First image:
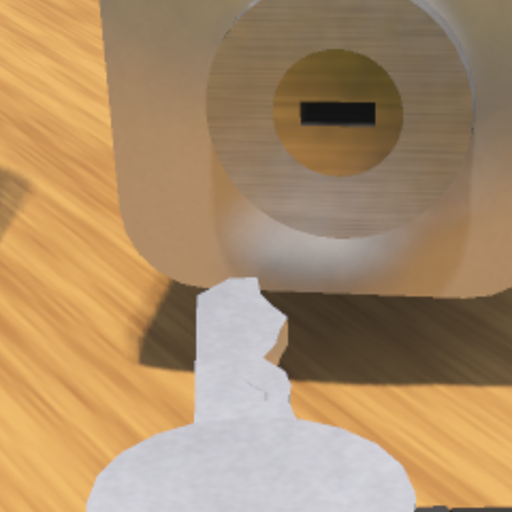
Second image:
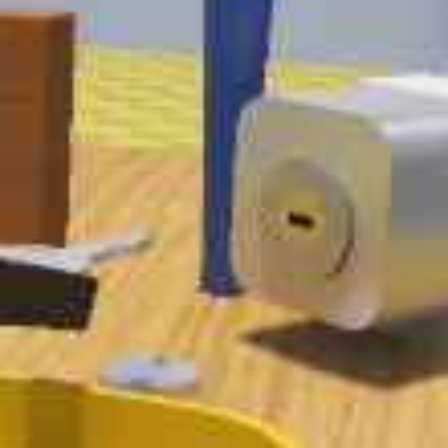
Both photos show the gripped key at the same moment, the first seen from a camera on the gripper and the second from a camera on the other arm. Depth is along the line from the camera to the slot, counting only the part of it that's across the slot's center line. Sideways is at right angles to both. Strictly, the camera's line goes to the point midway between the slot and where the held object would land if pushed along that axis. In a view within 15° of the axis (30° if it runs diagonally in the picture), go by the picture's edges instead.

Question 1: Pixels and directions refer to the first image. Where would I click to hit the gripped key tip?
(243, 291)
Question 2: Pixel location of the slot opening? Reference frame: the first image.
(337, 113)
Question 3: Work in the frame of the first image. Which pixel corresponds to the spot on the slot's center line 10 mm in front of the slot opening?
(323, 149)
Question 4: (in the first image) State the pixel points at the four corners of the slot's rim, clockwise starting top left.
(299, 101), (375, 102), (375, 126), (300, 125)
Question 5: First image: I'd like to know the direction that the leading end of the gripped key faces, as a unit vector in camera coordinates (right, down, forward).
[-0.01, -0.55, 0.83]
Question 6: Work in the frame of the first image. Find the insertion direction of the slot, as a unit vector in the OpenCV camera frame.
[0.19, -0.55, 0.82]
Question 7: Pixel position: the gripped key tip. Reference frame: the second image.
(148, 240)
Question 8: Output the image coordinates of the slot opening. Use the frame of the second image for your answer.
(301, 220)
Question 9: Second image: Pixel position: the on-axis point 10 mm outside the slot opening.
(267, 225)
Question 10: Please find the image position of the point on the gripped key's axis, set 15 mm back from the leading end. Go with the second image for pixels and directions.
(99, 252)
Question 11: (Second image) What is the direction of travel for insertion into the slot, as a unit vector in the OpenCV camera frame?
[0.73, -0.07, 0.68]
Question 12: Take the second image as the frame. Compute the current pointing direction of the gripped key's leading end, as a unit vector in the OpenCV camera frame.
[0.57, -0.10, 0.81]
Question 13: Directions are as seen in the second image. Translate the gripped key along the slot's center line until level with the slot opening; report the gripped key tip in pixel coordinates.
(295, 219)
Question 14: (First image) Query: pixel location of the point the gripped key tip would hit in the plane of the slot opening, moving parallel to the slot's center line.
(319, 113)
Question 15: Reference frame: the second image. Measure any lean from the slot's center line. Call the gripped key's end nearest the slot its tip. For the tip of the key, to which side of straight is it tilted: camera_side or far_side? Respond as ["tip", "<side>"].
["tip", "far_side"]
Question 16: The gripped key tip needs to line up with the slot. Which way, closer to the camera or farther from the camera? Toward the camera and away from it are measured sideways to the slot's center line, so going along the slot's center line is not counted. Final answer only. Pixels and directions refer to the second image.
Closer
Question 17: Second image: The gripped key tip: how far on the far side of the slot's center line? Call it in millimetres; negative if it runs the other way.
1.8
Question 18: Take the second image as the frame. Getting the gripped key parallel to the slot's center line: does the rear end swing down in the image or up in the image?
Up
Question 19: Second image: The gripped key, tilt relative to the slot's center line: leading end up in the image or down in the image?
Up
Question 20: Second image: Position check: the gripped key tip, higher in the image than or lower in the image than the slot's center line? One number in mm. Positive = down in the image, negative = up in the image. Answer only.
-0.5
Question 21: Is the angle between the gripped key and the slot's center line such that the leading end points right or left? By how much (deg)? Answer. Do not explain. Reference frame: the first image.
10.8° left
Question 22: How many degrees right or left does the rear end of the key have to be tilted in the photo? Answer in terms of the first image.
10.8° left.
